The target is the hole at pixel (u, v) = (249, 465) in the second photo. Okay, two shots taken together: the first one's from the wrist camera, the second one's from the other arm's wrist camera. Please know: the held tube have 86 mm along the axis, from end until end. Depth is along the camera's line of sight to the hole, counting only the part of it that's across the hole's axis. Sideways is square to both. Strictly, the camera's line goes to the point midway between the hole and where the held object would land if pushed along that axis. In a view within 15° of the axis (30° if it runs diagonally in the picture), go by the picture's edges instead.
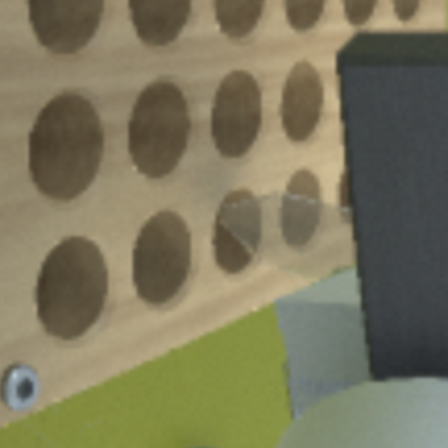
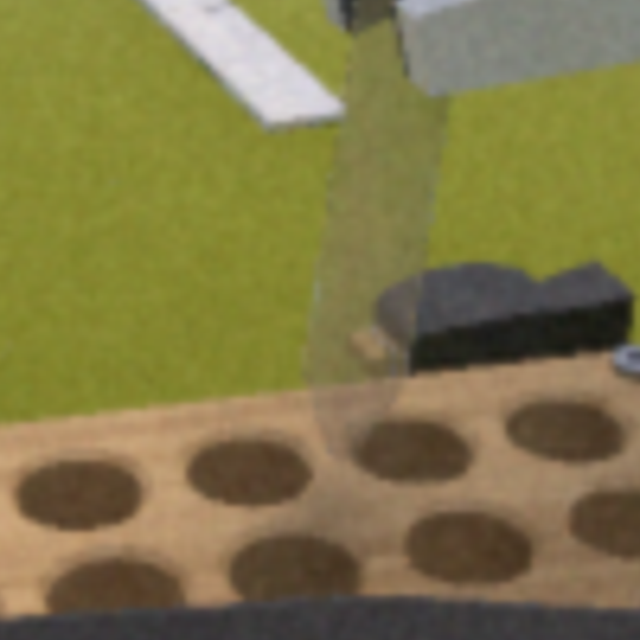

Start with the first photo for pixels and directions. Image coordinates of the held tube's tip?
(225, 214)
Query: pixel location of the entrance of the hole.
(242, 232)
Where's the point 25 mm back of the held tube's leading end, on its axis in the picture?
(346, 248)
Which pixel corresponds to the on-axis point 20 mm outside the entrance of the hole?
(340, 252)
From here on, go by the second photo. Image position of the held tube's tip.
(340, 455)
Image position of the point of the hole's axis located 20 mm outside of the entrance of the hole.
(254, 321)
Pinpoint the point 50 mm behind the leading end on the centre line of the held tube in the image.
(401, 67)
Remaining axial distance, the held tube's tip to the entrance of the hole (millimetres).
3.6 mm
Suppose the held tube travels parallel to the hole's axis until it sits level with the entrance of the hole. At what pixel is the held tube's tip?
(339, 481)
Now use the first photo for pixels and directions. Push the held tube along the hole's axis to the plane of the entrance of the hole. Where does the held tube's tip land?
(208, 211)
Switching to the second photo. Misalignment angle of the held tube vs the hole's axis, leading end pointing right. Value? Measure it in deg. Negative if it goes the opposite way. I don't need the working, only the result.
-5.1
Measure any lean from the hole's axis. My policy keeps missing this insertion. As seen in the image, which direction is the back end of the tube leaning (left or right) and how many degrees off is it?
Right, 5.1 degrees
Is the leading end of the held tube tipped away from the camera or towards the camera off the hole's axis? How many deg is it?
towards, 3.2°
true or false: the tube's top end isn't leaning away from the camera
false
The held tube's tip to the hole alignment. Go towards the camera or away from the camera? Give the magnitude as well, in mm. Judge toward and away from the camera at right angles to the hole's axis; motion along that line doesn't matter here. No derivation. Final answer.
away, 2.6 mm
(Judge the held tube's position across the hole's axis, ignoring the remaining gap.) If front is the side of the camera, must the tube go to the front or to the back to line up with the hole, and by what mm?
To the back, 2.6 mm.
